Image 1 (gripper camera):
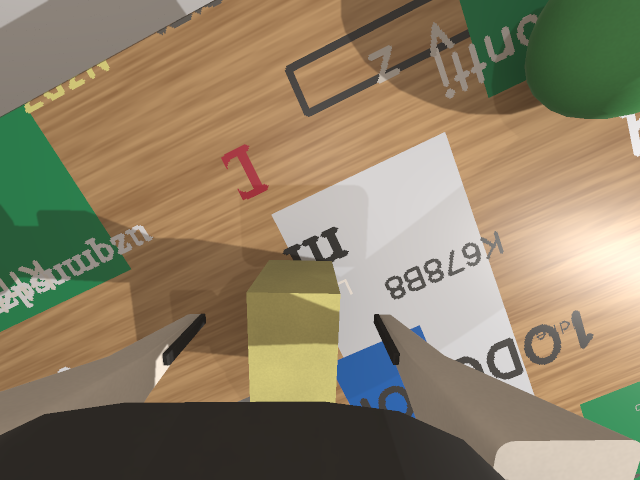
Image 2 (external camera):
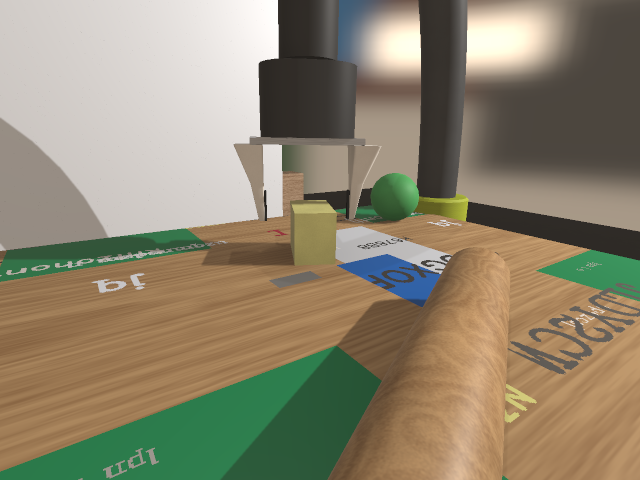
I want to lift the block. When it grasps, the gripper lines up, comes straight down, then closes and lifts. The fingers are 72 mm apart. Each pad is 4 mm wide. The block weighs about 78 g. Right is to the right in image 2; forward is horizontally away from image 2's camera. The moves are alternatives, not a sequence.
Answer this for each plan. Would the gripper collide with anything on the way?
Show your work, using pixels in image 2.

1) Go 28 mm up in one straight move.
Path of the gripper's tip: [307, 219] to [307, 189]
Height above the table: 28 mm to 56 mm
Nothing is in the way.
Answer: No.

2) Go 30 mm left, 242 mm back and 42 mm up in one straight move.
Path of the gripper's tip: [307, 219] to [146, 274]
Height above the table: 28 mm to 70 mm
Nothing is in the way.
Answer: No.

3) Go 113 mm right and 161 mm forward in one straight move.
Path of the gripper's tip: [307, 219] to [396, 193]
Height above the table: 28 mm to 28 mm
After 112 mm, a finger hits the ball at [399, 199].
Answer: Yes.

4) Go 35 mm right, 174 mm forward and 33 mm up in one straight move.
Path of the gripper's tip: [307, 219] to [338, 167]
Height above the table: 28 mm to 61 mm
Nothing is in the way.
Answer: No.
